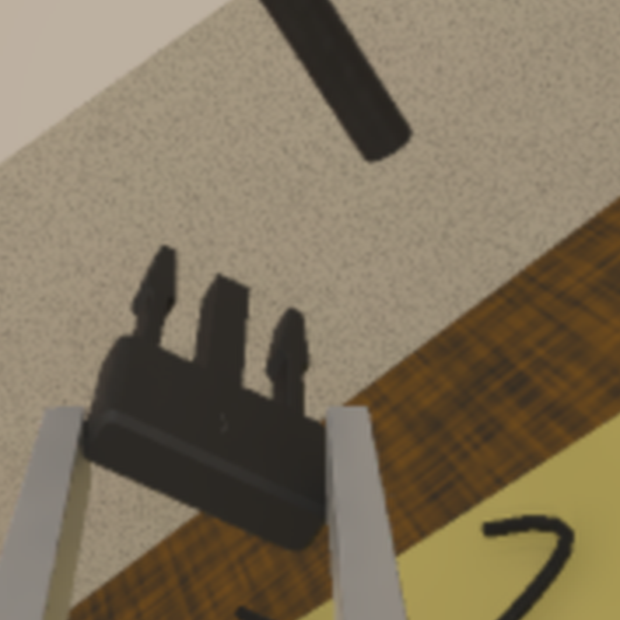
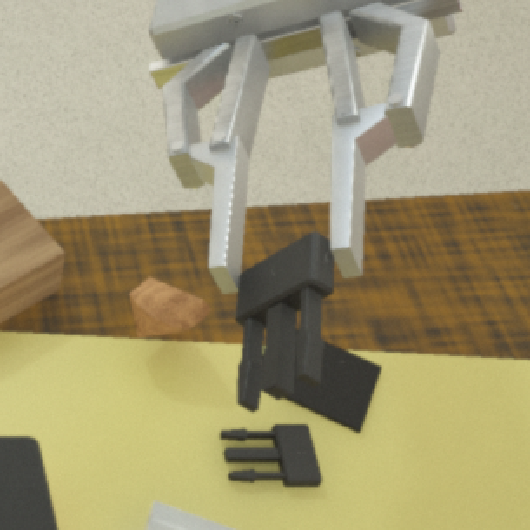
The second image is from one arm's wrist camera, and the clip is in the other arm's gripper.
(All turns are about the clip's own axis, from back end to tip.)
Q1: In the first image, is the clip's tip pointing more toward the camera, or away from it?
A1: away

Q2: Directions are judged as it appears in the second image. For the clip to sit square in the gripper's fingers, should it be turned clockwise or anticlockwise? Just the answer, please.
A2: clockwise

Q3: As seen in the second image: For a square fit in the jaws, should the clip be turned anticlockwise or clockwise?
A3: clockwise
